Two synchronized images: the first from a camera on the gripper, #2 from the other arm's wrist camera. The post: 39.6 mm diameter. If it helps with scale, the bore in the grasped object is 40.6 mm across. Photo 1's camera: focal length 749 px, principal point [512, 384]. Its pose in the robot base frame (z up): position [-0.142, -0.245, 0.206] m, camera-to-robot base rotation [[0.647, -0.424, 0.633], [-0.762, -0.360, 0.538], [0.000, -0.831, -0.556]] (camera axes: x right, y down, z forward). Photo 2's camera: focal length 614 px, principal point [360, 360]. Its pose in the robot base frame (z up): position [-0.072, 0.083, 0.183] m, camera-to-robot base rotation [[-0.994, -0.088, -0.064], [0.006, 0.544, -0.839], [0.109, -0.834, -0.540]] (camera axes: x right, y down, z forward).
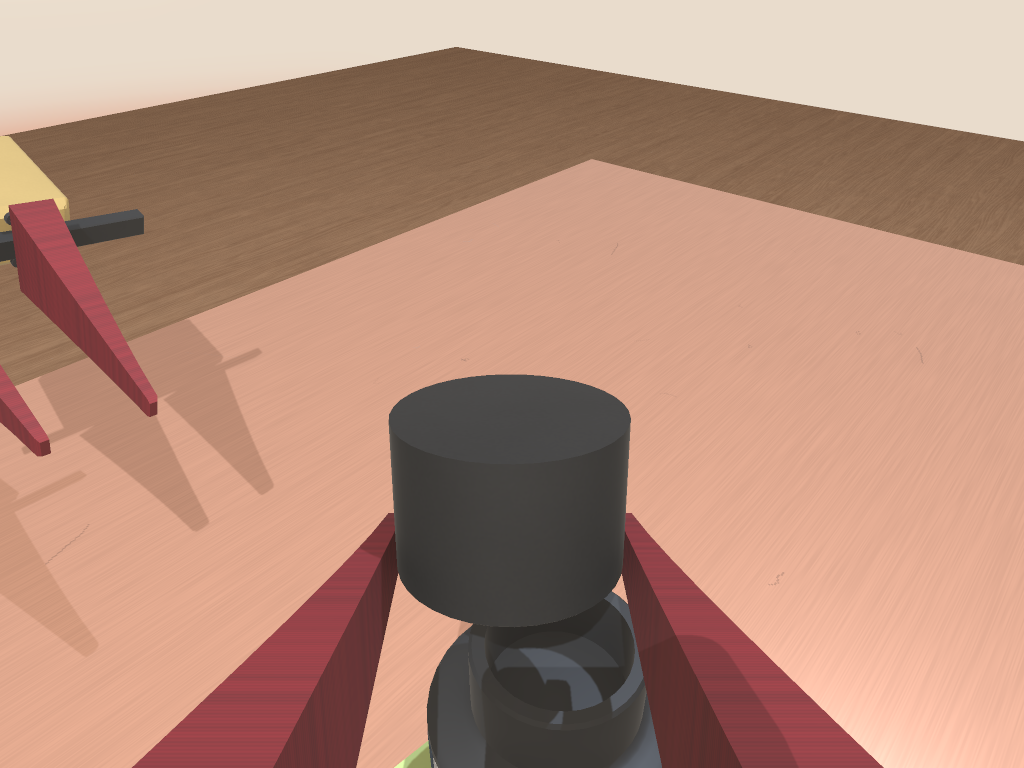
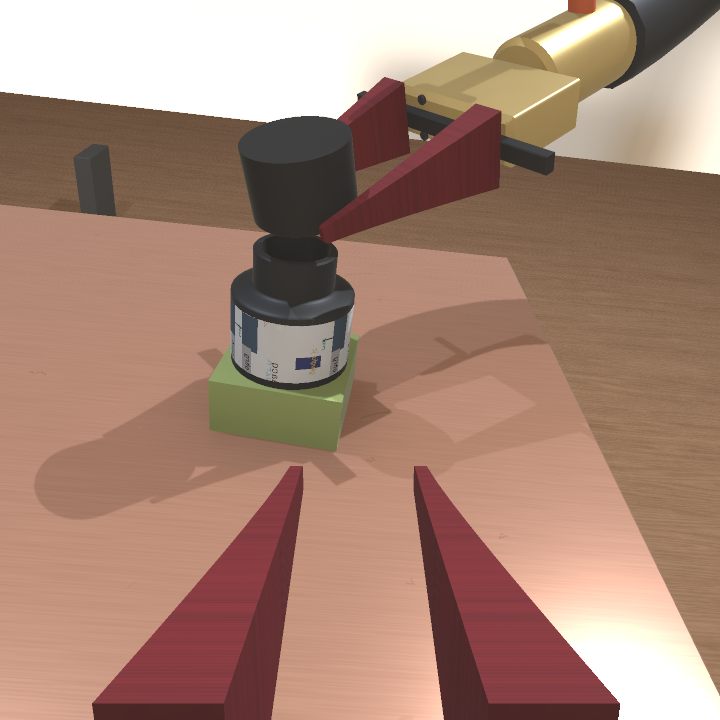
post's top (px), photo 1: [559, 642]
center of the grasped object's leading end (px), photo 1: [510, 557]
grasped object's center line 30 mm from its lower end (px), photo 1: [509, 420]
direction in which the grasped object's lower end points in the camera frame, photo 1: [0.00, 0.94, 0.33]
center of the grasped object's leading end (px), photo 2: [306, 209]
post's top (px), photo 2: [296, 247]
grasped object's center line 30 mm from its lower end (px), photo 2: [295, 142]
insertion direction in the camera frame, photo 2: [-0.11, 0.83, 0.54]
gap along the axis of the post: 22.3 mm
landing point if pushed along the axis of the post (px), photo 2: [302, 257]
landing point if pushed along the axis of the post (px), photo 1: [510, 627]
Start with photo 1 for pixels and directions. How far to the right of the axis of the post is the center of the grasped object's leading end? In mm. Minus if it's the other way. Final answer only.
-10.8
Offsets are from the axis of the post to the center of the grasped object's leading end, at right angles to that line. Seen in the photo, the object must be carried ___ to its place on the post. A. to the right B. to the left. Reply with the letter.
A
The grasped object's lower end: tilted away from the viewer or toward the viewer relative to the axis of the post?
toward
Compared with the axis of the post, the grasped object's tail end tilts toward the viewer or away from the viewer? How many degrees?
away, 14 degrees
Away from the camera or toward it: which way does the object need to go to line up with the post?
toward
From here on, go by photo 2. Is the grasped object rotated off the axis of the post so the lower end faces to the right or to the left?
right
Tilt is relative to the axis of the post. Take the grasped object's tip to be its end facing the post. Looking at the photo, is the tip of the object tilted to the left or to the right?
To the right.
